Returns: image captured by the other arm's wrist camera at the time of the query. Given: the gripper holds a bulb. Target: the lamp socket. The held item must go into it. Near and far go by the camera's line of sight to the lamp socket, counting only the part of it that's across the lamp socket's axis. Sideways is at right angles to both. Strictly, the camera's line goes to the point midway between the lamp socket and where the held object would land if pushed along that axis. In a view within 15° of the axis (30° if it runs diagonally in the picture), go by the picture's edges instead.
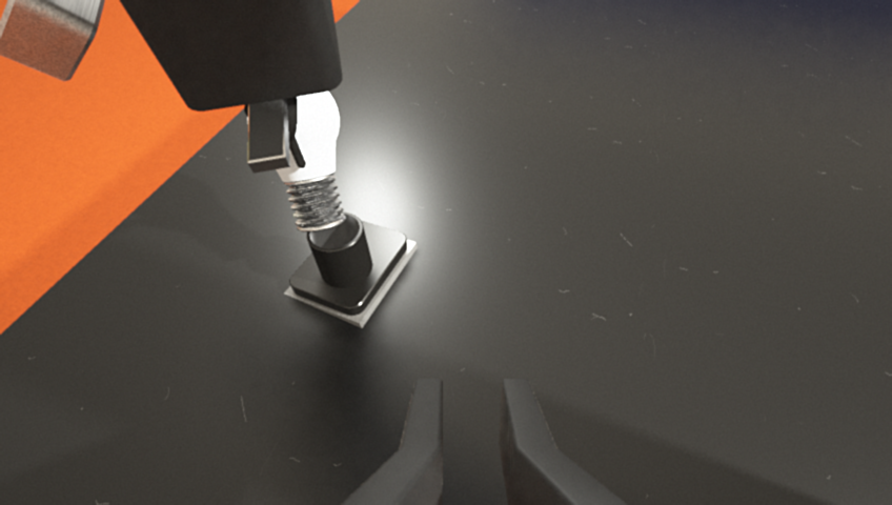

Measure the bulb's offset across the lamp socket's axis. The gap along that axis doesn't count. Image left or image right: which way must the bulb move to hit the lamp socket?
Image right
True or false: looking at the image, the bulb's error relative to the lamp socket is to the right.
False
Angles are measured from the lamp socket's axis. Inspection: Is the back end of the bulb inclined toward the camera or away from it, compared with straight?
The back end is inclined 28° away from the camera.
